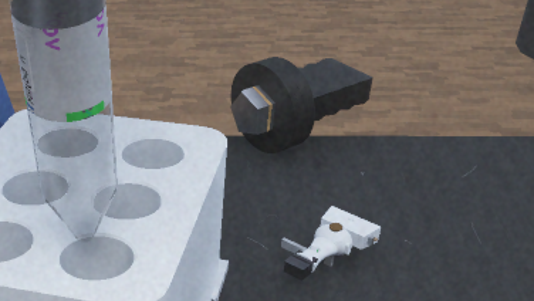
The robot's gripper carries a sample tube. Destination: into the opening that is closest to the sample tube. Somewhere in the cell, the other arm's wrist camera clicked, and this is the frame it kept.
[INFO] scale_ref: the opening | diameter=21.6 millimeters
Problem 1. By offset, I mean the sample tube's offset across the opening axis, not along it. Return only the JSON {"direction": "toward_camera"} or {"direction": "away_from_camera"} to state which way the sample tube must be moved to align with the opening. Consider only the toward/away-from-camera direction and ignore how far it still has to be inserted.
{"direction": "toward_camera"}
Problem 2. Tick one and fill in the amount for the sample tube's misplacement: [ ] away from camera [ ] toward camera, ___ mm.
Away from camera, 4 mm
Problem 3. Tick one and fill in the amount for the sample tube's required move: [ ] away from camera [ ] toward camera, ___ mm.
Toward camera, 4 mm
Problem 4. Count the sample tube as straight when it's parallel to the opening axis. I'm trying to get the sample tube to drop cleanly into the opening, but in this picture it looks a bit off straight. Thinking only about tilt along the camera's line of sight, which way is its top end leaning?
Toward the camera
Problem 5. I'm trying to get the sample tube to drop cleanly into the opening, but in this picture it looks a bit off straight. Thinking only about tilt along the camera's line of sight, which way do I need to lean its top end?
Away from the camera
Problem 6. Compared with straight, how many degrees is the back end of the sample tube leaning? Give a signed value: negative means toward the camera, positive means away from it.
-9°
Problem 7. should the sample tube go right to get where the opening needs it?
yes
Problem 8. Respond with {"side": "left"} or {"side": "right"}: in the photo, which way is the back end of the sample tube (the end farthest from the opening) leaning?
{"side": "left"}
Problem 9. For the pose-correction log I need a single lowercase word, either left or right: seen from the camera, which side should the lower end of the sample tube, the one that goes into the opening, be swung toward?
left
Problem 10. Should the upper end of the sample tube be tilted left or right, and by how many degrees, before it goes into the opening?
Right, 2 degrees
